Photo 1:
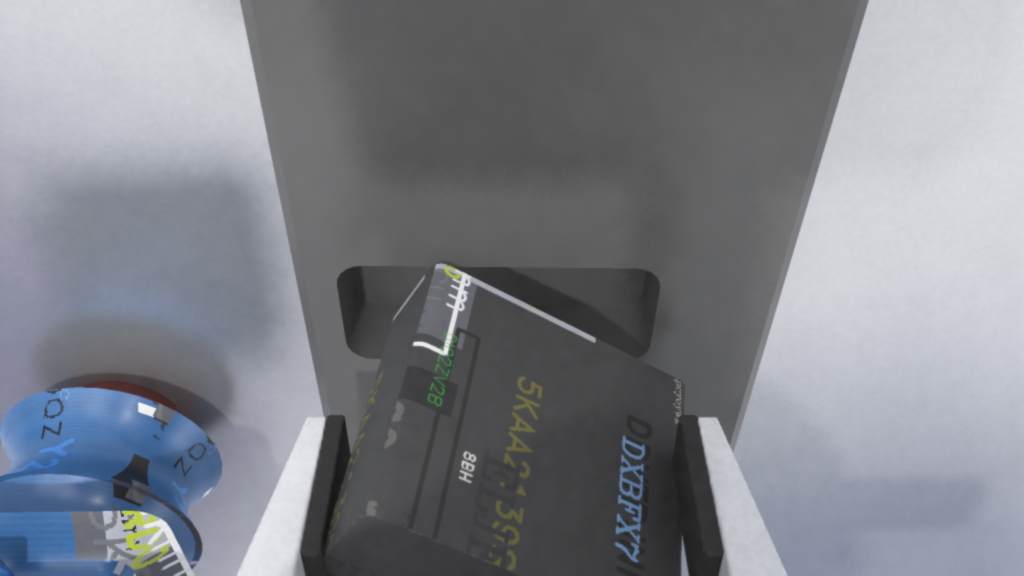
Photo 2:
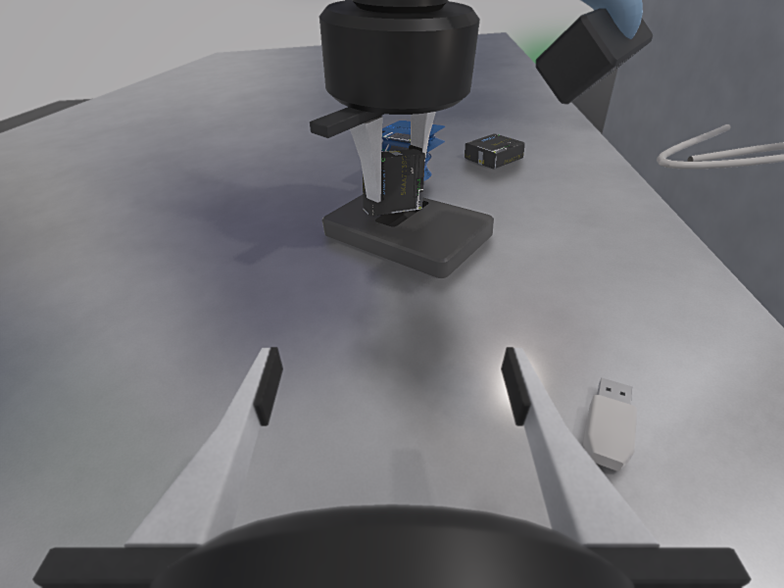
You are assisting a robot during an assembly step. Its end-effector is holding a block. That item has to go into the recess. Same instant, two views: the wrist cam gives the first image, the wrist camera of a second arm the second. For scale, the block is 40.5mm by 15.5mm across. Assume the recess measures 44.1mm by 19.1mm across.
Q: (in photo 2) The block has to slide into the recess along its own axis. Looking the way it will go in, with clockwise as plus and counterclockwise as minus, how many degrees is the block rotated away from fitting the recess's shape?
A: +28°
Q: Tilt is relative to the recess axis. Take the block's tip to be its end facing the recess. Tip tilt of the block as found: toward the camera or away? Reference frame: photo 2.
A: As found, the tip is tilted 6° toward the camera.
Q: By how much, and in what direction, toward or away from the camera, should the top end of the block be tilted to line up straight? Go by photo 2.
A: 6° toward the camera
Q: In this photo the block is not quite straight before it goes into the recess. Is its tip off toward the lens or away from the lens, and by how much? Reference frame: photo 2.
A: Toward the lens, 6°
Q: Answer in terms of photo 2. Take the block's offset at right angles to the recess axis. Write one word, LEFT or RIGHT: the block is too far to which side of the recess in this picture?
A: LEFT
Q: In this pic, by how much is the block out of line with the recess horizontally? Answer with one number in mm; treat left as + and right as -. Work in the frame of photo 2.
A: +6.8 mm
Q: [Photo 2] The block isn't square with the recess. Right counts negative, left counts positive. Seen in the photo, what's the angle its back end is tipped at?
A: -5°
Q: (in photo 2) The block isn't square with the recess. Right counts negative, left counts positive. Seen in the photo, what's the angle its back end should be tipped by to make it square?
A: 5°
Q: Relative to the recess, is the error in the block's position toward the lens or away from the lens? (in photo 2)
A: Toward the lens
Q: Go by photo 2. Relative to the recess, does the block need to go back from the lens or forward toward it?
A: Back from the lens, 2.0 mm.
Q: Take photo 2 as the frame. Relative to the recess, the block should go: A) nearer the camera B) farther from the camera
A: B
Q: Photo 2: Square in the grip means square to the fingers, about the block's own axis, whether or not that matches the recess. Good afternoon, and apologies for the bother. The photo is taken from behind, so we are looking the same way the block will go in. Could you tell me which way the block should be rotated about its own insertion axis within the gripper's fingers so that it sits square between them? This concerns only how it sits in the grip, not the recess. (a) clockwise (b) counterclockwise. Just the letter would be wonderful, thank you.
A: b
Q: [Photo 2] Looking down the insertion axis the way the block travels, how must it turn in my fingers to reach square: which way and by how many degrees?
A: Counterclockwise, 29 degrees
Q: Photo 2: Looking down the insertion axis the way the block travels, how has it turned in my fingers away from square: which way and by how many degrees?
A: Clockwise, 29 degrees
